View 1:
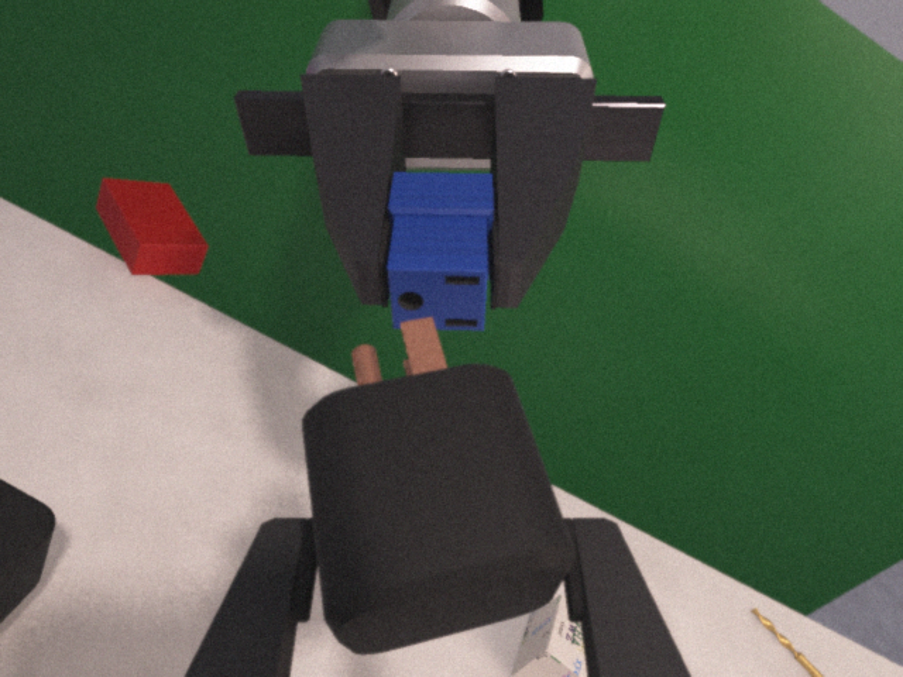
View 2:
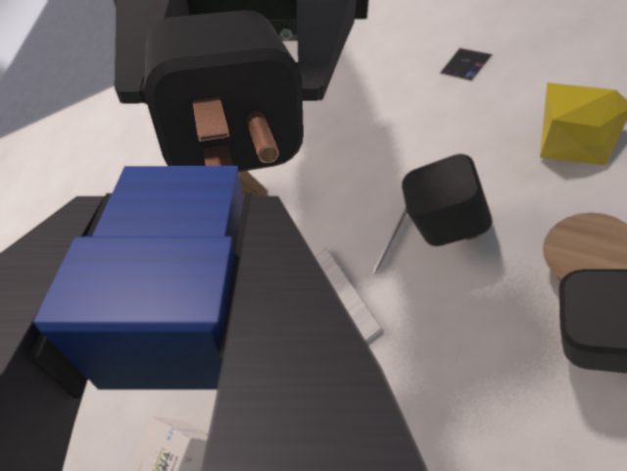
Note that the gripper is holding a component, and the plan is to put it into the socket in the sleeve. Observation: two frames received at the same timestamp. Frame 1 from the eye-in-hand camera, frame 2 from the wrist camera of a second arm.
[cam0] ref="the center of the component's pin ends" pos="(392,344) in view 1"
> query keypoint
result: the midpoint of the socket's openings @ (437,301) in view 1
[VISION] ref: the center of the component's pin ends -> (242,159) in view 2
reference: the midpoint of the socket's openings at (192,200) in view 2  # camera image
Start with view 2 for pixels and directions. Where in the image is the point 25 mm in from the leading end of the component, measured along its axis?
(228,108)

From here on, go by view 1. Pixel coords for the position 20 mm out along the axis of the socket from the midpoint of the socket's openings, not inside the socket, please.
(433,373)

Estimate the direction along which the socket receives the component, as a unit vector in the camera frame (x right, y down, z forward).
[0.03, -0.73, 0.68]

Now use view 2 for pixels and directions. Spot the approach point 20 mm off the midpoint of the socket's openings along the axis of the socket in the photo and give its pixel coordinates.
(208,140)

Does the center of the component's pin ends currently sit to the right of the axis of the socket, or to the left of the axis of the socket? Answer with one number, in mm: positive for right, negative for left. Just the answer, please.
8.2

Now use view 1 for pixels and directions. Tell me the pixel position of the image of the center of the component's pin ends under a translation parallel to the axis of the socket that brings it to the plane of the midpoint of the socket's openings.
(397,300)

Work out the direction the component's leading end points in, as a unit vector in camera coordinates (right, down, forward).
[-0.24, -0.78, 0.58]

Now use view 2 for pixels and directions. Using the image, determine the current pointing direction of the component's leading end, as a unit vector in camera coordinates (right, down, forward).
[0.27, 0.66, -0.70]

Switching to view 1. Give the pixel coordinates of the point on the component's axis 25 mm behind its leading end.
(418,455)

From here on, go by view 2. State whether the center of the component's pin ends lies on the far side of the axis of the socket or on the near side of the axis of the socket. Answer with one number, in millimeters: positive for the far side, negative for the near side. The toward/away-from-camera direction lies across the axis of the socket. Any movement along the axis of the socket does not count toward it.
-2.9

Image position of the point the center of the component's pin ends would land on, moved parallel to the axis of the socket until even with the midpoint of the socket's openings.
(235,199)

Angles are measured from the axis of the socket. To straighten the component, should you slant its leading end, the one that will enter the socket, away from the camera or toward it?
away

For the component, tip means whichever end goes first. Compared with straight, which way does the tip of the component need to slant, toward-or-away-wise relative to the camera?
Away from the camera
